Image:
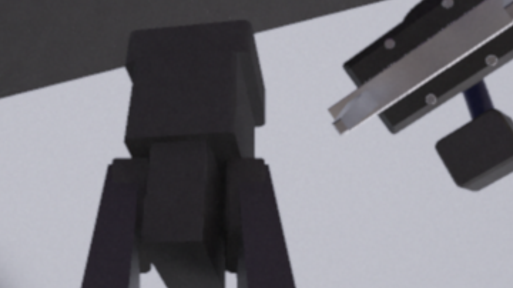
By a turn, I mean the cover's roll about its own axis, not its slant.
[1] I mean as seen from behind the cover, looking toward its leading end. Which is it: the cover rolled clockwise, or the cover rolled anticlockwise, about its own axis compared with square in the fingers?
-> Anticlockwise
